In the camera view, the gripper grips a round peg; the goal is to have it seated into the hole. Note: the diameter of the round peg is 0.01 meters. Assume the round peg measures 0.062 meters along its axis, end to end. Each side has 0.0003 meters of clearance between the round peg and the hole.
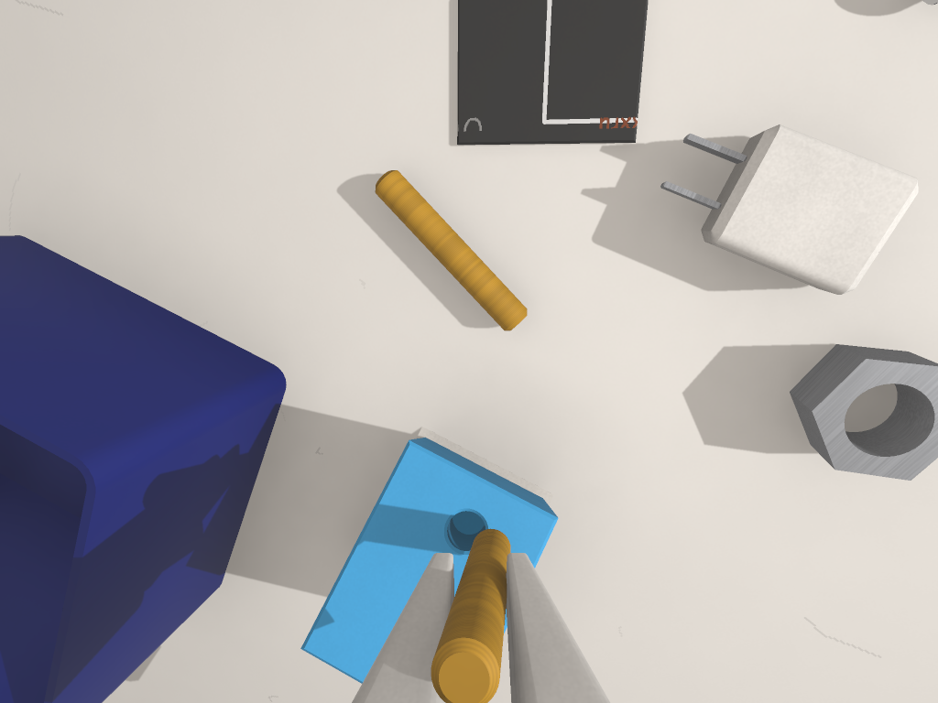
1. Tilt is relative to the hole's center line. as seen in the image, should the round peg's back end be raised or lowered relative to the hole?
it should be raised.
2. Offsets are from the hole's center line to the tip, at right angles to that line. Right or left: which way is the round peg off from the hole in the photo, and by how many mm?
Right, 6.9 mm
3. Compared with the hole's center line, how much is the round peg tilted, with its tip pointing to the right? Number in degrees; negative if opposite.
4
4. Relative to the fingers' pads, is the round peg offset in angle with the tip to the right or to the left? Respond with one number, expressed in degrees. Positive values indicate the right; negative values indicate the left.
5
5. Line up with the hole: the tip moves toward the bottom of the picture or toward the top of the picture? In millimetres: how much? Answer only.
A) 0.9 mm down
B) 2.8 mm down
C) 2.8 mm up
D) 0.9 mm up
C
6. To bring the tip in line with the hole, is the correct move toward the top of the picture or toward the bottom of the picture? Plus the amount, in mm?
2.8 mm up
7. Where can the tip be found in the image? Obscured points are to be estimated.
[491, 546]
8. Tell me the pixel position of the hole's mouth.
[466, 531]
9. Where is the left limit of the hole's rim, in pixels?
[446, 531]
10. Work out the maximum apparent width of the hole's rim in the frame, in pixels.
40
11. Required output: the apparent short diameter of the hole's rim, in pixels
39
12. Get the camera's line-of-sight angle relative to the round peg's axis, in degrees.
17
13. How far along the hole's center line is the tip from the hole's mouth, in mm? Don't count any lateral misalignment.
Unclear from nearly end-on: probably 0 to 10 mm. A look from the side would help.
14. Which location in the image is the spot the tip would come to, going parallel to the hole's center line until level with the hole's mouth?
[491, 542]
